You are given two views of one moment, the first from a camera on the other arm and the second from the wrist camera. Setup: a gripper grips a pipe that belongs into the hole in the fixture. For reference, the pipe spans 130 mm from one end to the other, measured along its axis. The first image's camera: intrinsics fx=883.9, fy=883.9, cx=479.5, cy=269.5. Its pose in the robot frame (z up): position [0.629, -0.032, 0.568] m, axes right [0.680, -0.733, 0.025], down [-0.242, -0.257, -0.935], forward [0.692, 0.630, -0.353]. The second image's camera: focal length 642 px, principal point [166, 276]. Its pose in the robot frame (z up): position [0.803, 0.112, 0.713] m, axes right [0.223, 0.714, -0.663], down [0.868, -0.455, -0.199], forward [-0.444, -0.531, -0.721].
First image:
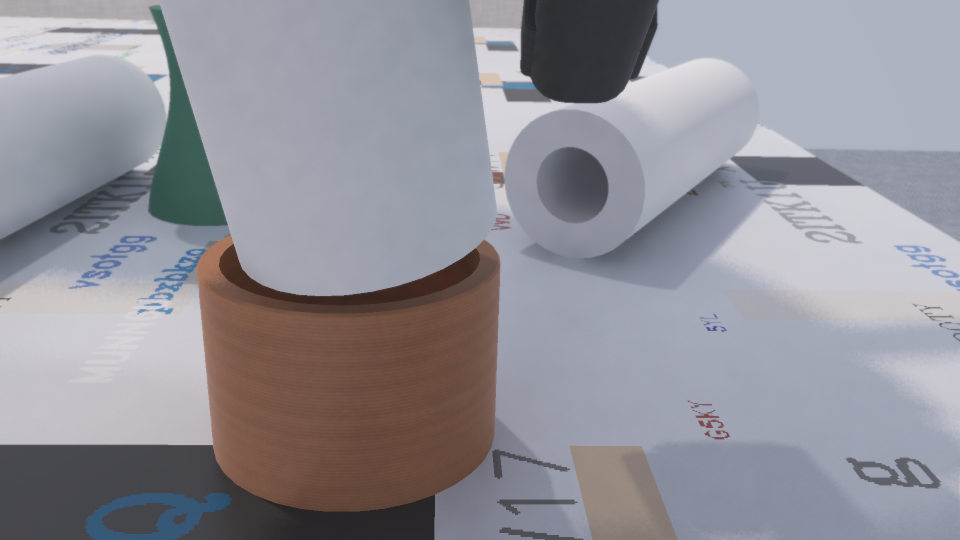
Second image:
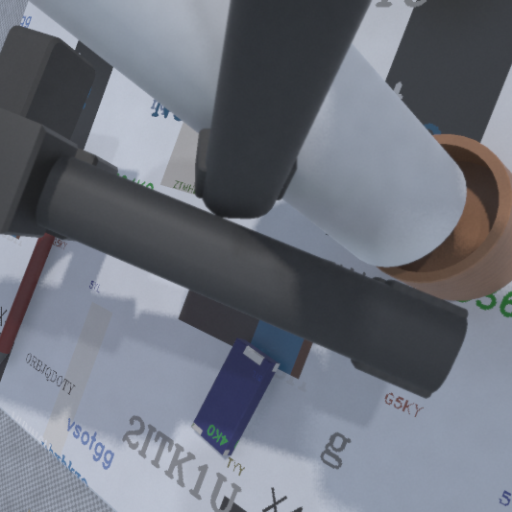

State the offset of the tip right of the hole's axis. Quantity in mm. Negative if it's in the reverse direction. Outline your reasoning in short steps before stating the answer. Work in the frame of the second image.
Tip at [400, 207], hole at [426, 207]
Gap along the axis ≈ 6.6 mm
Pushed straight in, it lands at [408, 213]
Its miss has a component of 18.6 px left
Scale that way ≈ 3.29 px/mm
Offset = 18.6 / 3.29 = 5.7 mm
=> -5.7
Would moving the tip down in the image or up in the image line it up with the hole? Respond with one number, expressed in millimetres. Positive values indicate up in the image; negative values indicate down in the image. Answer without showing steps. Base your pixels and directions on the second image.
+0.6
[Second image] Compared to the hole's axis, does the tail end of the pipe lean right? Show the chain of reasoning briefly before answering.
Tip at [400, 207]
50 mm back along its center line: [308, 120]
If it were straight, that would be at [321, 153]
The difference has a component of 13.2 px left
At about 3.71 px/mm, that's 13.2 / 3.71 = 3.6 mm
Its tail end leans asin(3.6 / 50) = 4° that way, so its tip points right
=> no
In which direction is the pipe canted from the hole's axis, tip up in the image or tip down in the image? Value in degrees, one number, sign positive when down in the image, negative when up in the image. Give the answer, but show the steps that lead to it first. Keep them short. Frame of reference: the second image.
Tip at [400, 207]
50 mm back along its center line: [308, 120]
If it were straight, that would be at [321, 153]
The difference has a component of 38.4 px up in the image
At about 3.54 px/mm, that's 38.4 / 3.54 = 10.8 mm
Its tail end leans asin(10.8 / 50) = 12° that way, so its tip points down in the image
=> +12
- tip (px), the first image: [368, 225]
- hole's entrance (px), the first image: [352, 255]
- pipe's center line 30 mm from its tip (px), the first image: [326, 31]
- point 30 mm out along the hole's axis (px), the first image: [346, 65]
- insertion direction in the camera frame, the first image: [-0.03, 0.94, 0.35]
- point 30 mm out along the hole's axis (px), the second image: [386, 177]
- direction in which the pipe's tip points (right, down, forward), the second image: [0.70, 0.39, 0.60]
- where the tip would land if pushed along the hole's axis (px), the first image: [369, 265]
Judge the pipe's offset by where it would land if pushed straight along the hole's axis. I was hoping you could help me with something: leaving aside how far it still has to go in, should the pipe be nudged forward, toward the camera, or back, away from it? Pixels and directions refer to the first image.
back
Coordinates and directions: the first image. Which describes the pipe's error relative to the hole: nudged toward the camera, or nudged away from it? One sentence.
It's nudged toward the camera.
